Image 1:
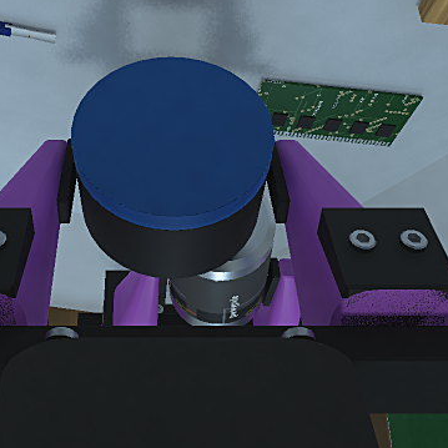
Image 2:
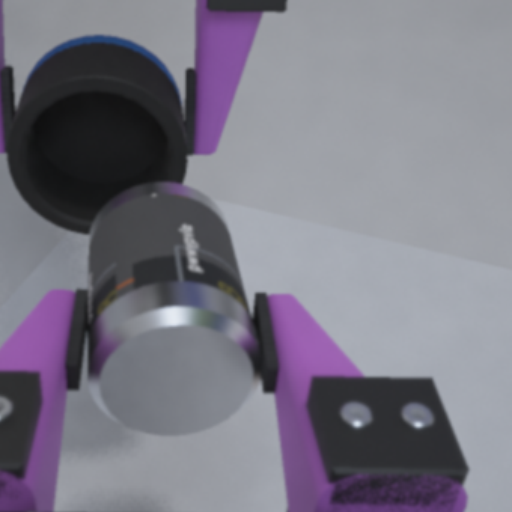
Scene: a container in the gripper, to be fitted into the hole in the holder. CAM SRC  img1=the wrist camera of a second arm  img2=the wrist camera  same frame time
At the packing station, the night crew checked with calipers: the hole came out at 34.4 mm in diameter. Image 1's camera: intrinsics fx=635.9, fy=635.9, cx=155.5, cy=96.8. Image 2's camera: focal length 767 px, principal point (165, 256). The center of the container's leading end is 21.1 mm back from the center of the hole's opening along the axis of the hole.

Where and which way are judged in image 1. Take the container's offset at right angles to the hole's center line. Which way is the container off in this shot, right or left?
It's off to the right.
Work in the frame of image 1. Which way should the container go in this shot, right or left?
It should go left.
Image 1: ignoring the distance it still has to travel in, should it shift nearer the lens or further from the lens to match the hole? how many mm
nearer the lens, 8.7 mm
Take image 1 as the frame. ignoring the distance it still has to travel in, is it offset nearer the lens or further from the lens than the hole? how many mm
further from the lens, 8.7 mm
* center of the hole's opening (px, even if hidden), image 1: (170, 196)
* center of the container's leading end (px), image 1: (219, 217)
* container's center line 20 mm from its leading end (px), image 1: (217, 252)
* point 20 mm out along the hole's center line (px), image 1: (169, 238)
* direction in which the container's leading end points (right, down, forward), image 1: [-0.05, -0.66, -0.75]
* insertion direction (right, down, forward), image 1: [0.00, -0.66, -0.75]
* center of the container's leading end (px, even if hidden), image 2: (158, 238)
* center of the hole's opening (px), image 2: (97, 161)
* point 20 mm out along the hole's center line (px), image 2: (93, 207)
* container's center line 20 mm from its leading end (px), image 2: (165, 295)
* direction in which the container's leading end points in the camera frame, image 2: [-0.08, -0.58, 0.81]
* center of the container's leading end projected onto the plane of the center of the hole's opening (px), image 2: (156, 188)
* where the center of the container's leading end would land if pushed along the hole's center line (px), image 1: (226, 172)
